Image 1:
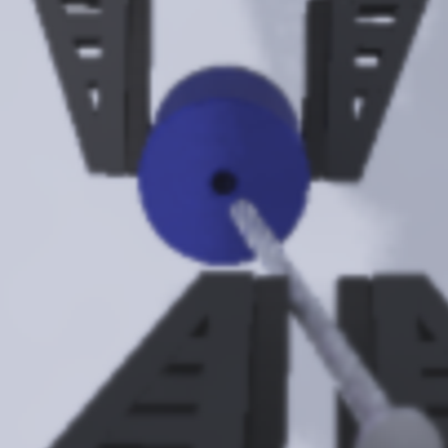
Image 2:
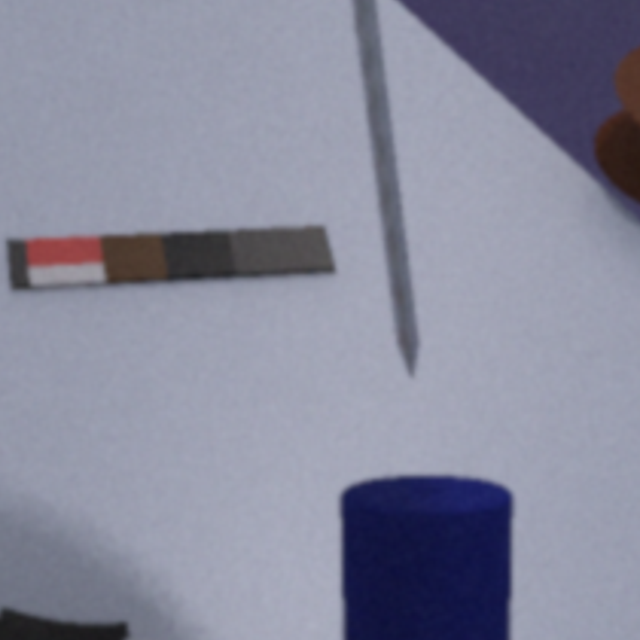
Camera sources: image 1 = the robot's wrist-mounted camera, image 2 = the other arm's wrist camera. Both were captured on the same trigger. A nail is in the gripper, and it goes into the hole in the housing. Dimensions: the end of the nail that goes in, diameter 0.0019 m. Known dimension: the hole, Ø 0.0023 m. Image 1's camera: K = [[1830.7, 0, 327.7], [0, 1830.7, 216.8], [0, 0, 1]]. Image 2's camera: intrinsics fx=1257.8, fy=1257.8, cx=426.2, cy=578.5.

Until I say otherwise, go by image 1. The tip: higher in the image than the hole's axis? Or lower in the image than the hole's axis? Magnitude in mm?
0.0 mm
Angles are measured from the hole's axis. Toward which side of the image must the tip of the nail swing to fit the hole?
Right
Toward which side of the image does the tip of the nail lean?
Left
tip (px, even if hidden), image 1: [238, 204]
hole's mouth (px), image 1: [224, 183]
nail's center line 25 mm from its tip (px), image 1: [282, 273]
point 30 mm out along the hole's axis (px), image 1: [221, 258]
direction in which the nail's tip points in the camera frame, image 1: [-0.17, -0.20, 0.96]
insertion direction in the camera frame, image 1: [-0.05, -0.20, 0.98]
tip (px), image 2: [412, 378]
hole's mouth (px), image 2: [426, 490]
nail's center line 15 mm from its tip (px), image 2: [389, 197]
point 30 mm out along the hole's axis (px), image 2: [426, 131]
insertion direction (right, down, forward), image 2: [0.00, 0.96, 0.27]
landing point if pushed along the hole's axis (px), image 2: [412, 490]
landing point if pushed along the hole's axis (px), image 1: [238, 183]
